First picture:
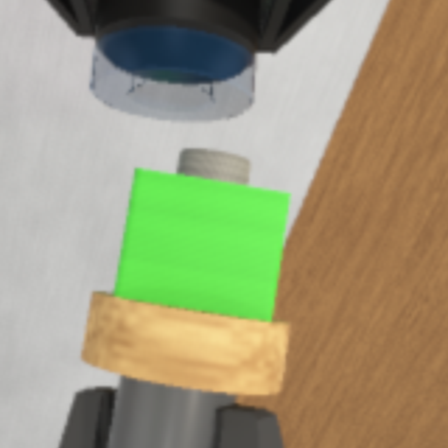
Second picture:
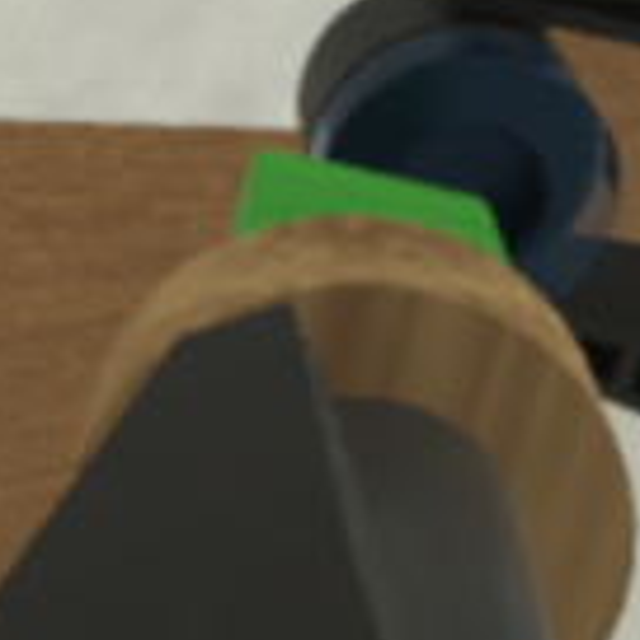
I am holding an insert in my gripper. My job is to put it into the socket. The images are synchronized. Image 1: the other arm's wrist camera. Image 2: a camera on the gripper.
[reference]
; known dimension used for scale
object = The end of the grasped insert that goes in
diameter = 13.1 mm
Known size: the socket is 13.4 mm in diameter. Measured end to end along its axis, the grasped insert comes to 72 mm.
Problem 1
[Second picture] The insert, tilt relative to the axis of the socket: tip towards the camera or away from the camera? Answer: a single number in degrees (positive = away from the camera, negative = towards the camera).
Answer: 6
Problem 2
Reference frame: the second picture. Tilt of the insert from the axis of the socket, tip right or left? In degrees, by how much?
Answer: right, 1 deg
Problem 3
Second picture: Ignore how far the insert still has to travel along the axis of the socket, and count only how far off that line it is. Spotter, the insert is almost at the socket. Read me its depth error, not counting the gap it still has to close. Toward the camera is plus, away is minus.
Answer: -2 mm
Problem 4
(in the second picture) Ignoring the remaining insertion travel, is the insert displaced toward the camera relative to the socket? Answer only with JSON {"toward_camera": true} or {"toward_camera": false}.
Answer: {"toward_camera": false}
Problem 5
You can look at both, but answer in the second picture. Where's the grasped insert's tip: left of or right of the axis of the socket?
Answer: left
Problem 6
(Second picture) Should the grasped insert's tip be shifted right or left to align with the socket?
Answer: right
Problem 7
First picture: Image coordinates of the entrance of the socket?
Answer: (171, 98)
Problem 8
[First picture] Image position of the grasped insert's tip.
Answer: (215, 156)
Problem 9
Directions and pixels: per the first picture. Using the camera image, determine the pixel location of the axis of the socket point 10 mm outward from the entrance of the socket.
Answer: (166, 156)
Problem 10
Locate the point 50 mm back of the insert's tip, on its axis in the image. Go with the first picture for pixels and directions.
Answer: (170, 435)
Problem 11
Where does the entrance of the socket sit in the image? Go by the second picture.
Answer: (469, 199)
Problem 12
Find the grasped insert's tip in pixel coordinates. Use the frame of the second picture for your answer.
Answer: (328, 295)
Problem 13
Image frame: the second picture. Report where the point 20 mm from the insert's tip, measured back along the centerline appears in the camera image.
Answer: (338, 406)
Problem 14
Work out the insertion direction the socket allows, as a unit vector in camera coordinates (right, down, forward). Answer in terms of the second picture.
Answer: [-0.10, -0.33, 0.94]
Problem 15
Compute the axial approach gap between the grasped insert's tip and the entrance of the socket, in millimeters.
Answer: 7 mm
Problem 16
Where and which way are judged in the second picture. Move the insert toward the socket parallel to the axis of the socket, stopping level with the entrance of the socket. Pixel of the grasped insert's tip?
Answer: (322, 259)
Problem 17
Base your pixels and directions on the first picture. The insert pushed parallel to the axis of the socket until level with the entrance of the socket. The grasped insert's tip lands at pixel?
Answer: (218, 121)
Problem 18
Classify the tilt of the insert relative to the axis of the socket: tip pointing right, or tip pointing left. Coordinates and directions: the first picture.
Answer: right
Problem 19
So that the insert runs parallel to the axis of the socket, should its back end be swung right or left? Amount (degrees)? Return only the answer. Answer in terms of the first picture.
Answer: right, 5 deg
